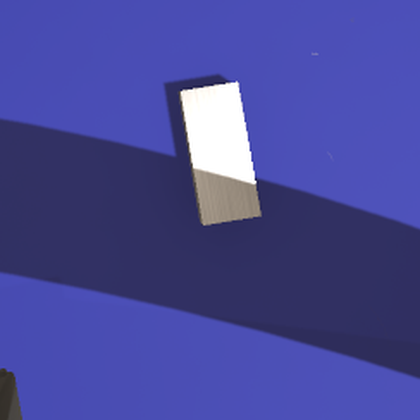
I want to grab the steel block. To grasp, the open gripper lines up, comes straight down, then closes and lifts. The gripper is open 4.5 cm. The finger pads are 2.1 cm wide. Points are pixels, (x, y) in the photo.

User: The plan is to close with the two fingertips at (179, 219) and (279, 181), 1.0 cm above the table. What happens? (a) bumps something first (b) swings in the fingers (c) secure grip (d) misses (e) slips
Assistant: c
